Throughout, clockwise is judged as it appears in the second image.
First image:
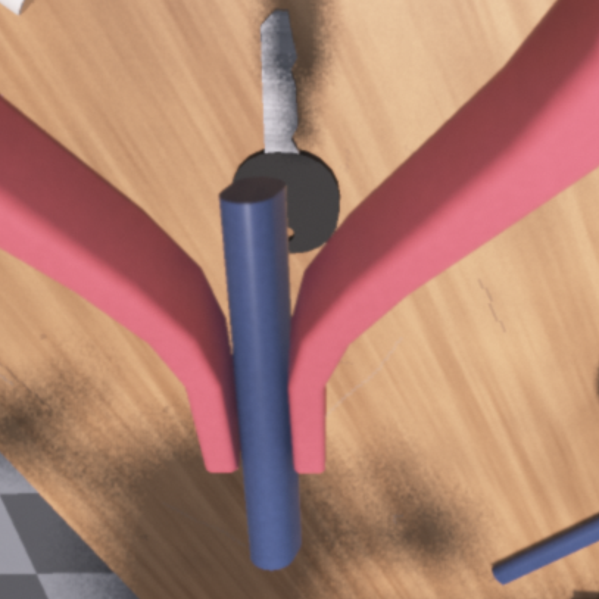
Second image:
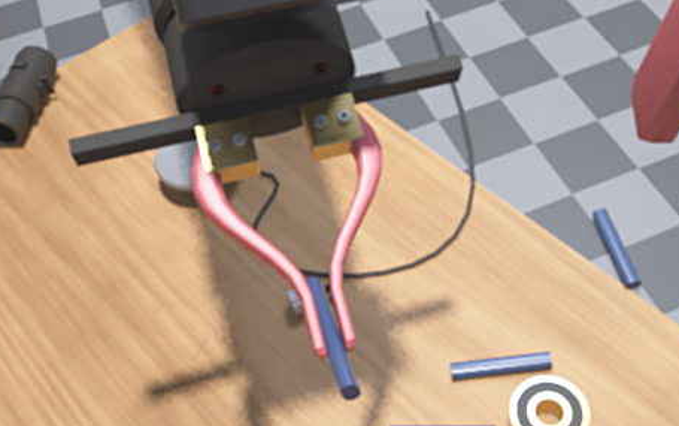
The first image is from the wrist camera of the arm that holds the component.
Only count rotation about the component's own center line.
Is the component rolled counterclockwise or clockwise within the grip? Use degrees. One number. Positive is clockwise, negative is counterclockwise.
-19
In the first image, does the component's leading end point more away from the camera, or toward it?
Away
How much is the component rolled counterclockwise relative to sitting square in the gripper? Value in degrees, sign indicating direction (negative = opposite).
+19
